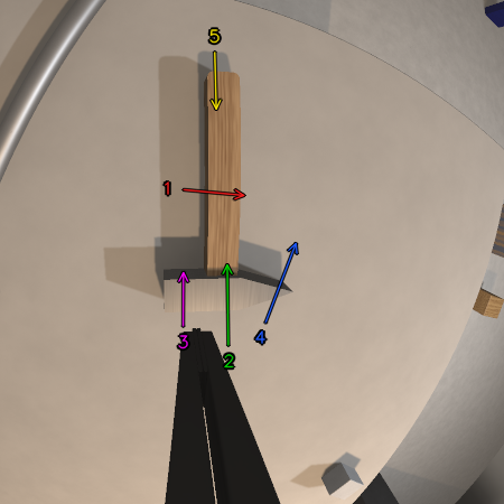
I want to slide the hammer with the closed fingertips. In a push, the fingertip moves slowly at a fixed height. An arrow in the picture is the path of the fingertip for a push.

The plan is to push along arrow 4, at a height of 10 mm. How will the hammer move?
It slides, and turns counterclockwise by about 20° (seen from above).

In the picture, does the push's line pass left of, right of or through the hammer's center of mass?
Right of it

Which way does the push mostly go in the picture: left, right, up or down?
up

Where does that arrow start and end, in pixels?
From [265, 322] to [295, 243]
